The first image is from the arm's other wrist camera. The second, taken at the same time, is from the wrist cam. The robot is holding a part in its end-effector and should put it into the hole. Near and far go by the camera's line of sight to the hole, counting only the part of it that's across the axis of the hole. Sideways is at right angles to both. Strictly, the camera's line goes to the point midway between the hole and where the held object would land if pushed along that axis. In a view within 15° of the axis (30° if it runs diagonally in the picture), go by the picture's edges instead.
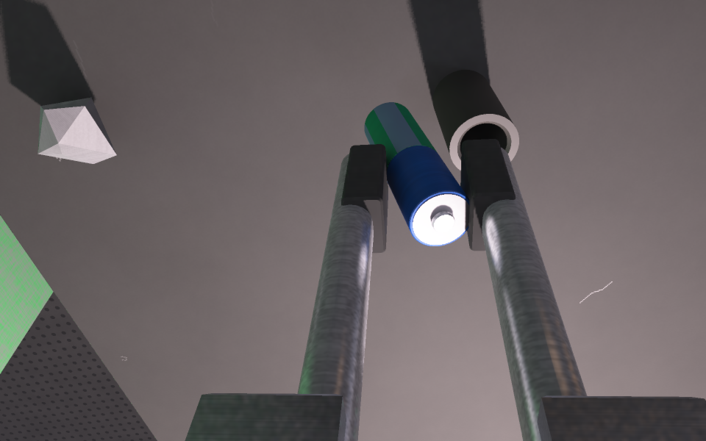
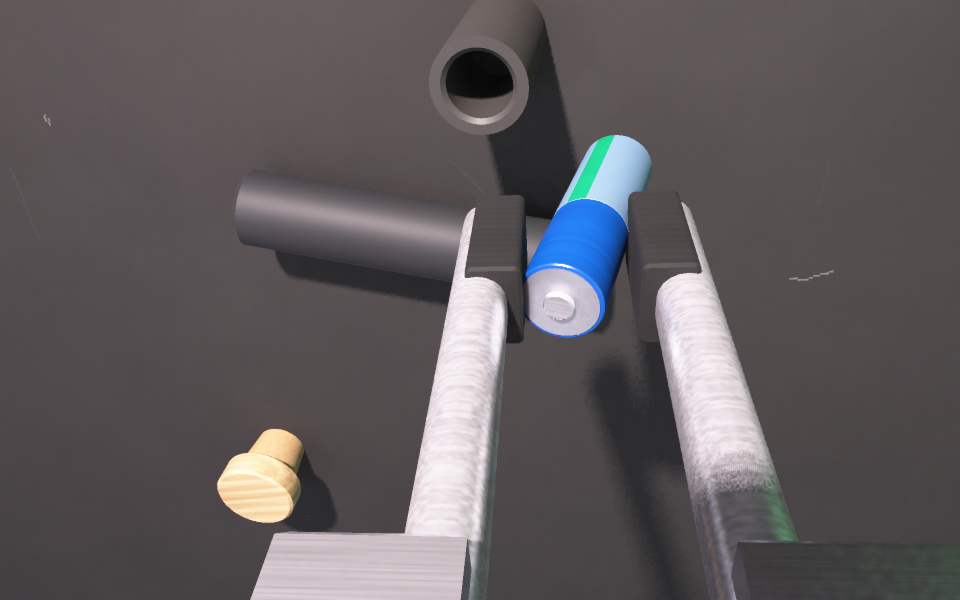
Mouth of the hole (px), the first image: [484, 146]
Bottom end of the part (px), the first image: [388, 125]
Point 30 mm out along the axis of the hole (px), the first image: [508, 197]
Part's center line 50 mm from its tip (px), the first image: [442, 220]
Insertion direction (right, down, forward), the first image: [-0.01, -0.57, 0.82]
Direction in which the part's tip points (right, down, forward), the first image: [-0.18, -0.55, 0.82]
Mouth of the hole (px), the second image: [478, 87]
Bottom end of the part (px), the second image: [617, 166]
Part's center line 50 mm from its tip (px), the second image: [559, 303]
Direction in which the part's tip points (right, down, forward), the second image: [0.32, -0.57, 0.76]
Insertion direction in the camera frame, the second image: [0.17, -0.58, 0.80]
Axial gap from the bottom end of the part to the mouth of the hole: 8.8 mm
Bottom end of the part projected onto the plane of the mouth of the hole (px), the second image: [618, 149]
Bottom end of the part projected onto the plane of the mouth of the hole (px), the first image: [386, 112]

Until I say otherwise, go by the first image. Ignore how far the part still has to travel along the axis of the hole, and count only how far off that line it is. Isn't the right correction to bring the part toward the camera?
No

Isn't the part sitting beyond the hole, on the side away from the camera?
No

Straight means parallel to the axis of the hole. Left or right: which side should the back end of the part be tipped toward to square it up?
Left

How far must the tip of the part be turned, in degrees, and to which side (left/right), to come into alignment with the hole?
9 degrees, right

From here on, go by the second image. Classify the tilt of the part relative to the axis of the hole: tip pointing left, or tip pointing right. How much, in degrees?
Right, 9°

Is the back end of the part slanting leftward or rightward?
It slants leftward.
